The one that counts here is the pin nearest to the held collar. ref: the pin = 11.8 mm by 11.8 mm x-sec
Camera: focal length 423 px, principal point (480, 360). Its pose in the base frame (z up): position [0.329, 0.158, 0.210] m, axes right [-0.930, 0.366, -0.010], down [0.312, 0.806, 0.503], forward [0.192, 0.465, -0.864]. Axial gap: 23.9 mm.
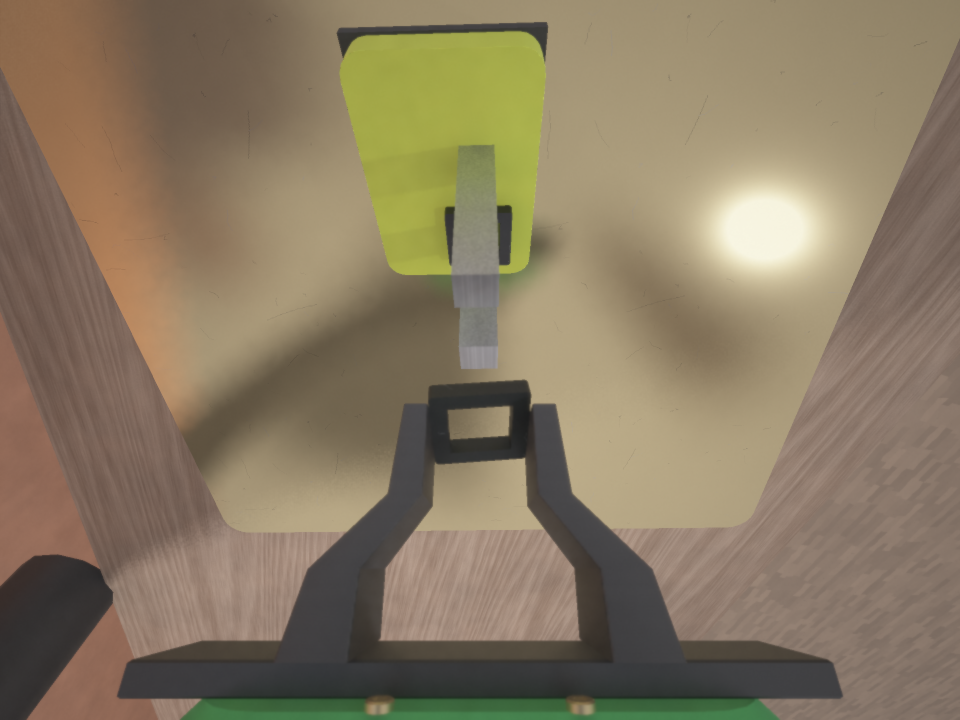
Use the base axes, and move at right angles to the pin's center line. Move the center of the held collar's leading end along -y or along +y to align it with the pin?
+y
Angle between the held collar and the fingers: 26 degrees
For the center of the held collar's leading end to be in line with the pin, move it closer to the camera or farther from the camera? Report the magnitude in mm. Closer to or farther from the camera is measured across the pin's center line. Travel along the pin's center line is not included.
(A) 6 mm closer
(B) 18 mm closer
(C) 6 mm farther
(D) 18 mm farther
C
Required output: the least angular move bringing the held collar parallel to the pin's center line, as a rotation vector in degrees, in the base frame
[-14, 10, -2]
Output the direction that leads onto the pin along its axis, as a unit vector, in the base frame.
[-0.14, -0.39, -0.91]
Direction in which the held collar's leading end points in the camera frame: [-0.08, -0.61, 0.78]
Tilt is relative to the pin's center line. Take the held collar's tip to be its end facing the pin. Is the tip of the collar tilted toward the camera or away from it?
away
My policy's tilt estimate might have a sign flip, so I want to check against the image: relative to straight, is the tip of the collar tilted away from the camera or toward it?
The tip is tilted away from the camera.
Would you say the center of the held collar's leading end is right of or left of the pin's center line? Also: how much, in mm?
0 mm
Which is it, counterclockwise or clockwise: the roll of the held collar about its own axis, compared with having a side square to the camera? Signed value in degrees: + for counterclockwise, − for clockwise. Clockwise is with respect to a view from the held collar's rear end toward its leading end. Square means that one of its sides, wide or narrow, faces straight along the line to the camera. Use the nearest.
-4
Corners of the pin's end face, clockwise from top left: (458, 346), (497, 346), (497, 368), (461, 369)
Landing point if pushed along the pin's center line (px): (479, 345)
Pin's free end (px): (478, 358)
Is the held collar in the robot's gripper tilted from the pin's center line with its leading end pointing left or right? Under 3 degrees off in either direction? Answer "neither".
Left
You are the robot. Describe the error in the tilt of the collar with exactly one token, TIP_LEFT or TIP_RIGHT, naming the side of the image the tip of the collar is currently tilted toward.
TIP_LEFT
